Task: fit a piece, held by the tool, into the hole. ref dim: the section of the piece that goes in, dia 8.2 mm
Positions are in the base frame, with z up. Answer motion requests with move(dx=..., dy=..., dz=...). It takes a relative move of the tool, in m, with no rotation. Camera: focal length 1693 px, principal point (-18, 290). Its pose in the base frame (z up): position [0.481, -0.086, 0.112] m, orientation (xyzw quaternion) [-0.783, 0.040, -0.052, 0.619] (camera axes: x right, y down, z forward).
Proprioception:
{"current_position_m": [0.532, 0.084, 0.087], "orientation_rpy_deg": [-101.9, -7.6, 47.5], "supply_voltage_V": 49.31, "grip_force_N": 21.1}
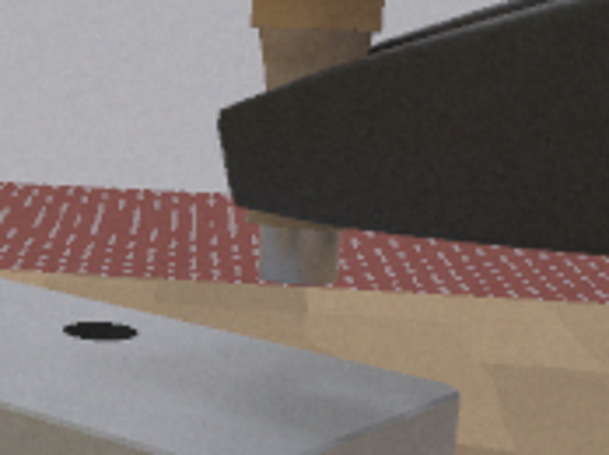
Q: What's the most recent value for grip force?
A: 21.1 N
